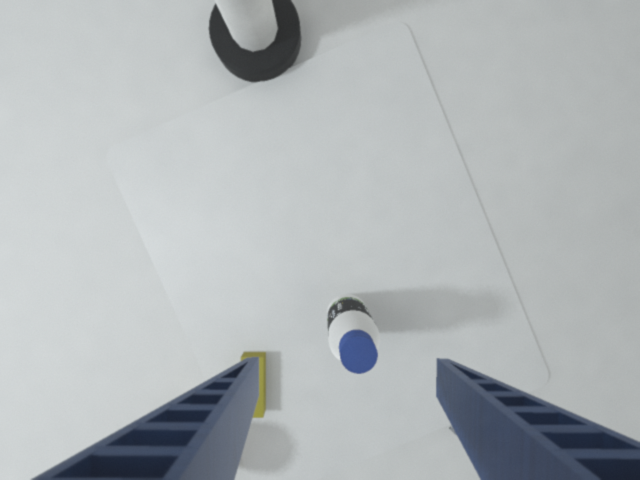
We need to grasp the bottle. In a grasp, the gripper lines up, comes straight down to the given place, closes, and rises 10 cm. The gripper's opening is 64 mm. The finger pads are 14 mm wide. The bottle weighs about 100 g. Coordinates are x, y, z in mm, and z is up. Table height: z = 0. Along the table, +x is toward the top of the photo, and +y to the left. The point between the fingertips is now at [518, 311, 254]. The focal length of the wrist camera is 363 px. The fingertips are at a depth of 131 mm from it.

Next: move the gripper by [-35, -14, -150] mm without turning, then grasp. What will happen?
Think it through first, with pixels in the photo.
Open fingertips: [310, 338] and [392, 339]
Their height above the table: 104 mm
Way in: clear.
The fingers overlap it by 16 mm from their tips.
Width at the pads: 28 mm
Once gripped, the pads press on it head-on.
Weight: about 100 g
Center of mass: [351, 328], 8 mm horizontally from the middle of where it's gripped
The pads can hold that.
Answer: It's held firmly, and lifts cleanly.
